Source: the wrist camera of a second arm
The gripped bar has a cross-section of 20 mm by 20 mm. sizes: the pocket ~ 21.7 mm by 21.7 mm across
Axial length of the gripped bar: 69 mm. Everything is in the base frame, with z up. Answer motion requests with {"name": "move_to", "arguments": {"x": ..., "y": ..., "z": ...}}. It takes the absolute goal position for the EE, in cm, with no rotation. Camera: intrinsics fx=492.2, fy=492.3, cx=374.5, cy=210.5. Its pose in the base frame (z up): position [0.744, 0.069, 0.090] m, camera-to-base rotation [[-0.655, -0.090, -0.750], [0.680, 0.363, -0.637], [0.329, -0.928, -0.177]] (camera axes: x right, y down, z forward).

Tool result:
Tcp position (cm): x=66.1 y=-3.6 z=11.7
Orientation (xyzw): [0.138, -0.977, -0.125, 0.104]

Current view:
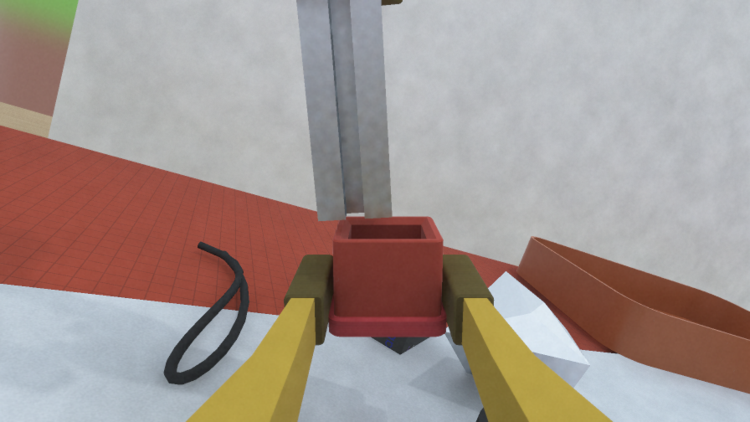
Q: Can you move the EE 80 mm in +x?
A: {"name": "move_to", "arguments": {"x": 74.1, "y": -3.6, "z": 11.7}}

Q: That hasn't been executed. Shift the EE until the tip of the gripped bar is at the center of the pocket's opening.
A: {"name": "move_to", "arguments": {"x": 65.5, "y": -2.8, "z": 11.5}}
